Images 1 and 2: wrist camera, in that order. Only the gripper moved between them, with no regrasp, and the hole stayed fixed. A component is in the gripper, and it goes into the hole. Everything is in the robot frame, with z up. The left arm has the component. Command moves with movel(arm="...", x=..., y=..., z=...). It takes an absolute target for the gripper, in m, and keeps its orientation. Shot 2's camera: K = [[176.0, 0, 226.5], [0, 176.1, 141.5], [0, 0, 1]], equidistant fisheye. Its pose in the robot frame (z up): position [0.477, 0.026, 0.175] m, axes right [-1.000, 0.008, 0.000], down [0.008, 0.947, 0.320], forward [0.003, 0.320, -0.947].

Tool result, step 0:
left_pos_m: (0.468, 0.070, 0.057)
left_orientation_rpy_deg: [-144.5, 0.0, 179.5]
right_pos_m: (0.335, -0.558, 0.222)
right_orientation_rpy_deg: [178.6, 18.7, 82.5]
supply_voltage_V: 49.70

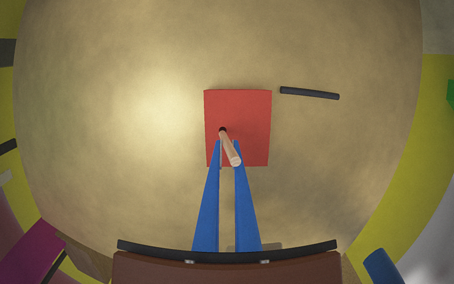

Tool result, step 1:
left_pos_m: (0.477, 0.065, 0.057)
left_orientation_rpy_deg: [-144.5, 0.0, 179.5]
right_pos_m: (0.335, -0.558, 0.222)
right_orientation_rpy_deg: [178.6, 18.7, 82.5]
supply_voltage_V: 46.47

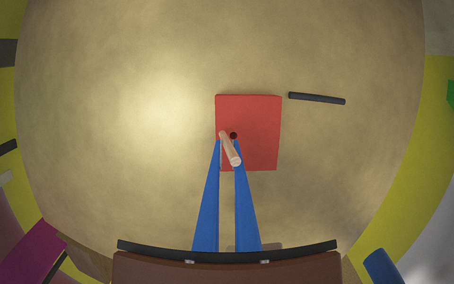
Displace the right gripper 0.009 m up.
movel(arm="right", x=0.335, y=-0.558, z=0.231)
